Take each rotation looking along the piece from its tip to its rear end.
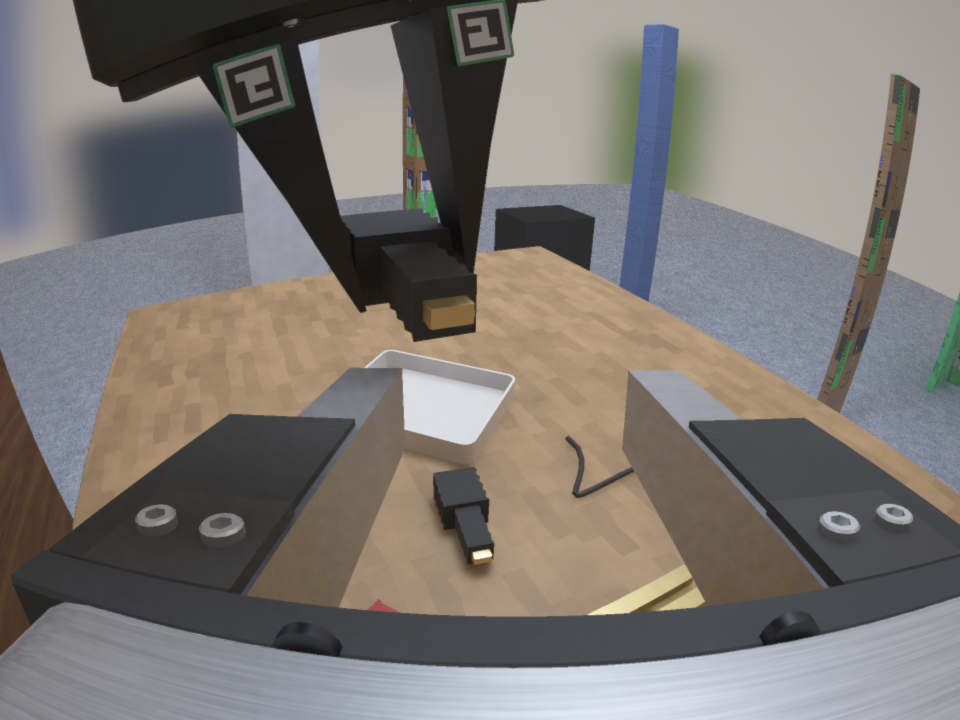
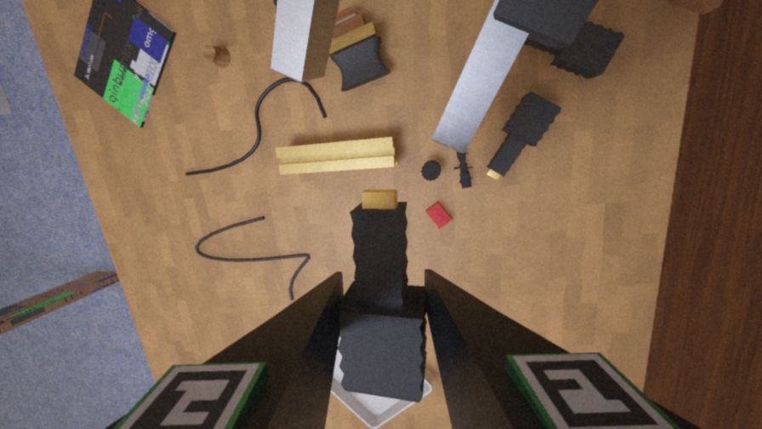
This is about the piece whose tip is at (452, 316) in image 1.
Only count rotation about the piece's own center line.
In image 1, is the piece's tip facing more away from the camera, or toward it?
toward

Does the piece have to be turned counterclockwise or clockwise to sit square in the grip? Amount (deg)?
counterclockwise, 13°

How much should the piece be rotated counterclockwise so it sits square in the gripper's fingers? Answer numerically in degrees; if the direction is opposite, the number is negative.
13
